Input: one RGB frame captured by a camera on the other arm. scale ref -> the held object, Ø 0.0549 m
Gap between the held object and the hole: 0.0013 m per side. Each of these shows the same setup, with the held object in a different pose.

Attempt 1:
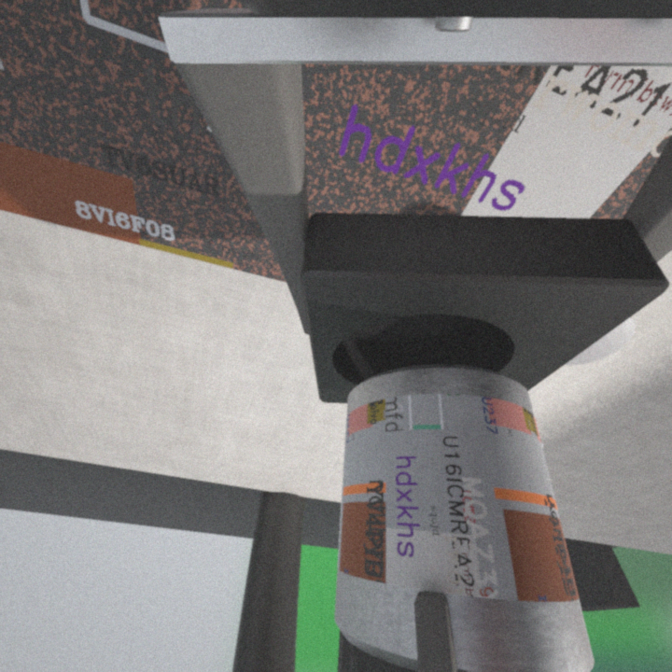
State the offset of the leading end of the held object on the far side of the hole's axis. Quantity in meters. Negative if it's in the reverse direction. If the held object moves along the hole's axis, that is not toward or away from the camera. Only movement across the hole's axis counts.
0.005
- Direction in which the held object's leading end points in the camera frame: [0.08, -0.85, 0.51]
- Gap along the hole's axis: 0.011 m

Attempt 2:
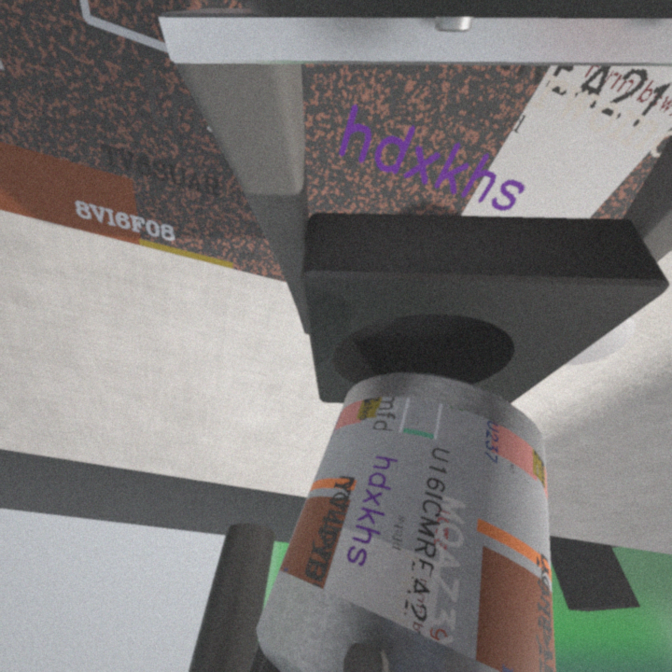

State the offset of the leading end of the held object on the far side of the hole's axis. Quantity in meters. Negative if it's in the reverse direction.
0.000
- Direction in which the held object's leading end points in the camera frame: [0.34, -0.72, 0.60]
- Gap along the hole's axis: 0.021 m

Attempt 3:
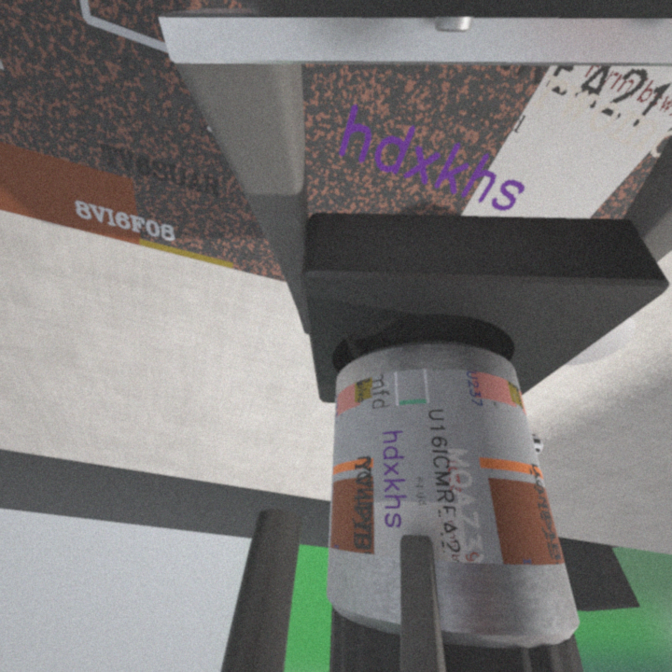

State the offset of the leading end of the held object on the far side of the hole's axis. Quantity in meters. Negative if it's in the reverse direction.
0.001
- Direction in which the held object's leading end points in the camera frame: [0.04, -0.86, 0.50]
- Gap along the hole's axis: 0.005 m

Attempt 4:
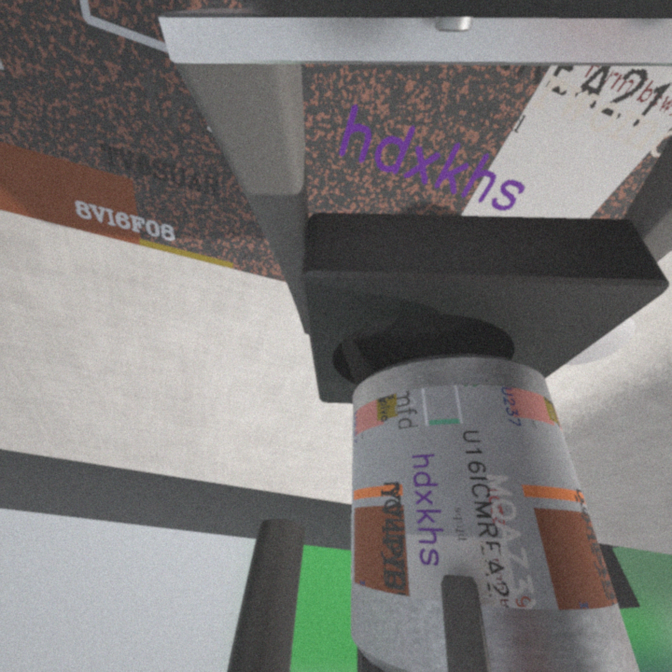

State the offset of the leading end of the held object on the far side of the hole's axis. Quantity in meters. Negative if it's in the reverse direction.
-0.001
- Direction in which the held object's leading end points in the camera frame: [0.04, -0.86, 0.51]
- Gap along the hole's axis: 0.011 m

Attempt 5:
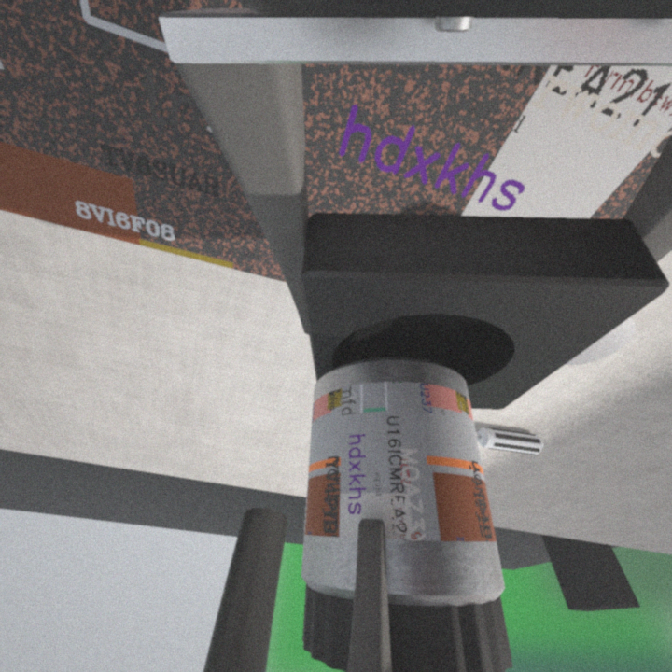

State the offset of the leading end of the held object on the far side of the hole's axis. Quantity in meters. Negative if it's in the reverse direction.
0.015
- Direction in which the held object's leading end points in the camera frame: [0.03, -0.86, 0.51]
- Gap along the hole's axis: 0.003 m

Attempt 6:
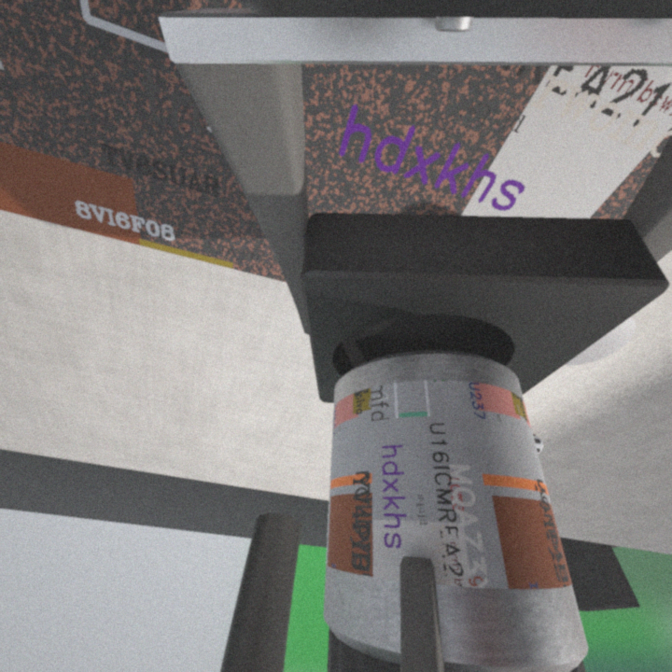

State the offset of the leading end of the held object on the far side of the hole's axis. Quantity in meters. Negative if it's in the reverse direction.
0.000
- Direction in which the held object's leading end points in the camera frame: [0.04, -0.86, 0.51]
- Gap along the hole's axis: 0.009 m

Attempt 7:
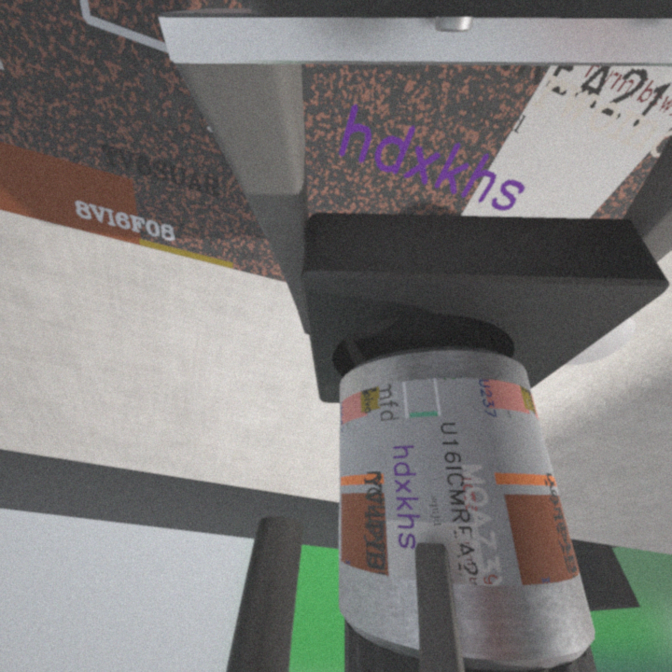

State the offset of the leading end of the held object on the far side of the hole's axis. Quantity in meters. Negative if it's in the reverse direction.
-0.002
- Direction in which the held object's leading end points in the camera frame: [0.01, -0.90, 0.44]
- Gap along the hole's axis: 0.007 m
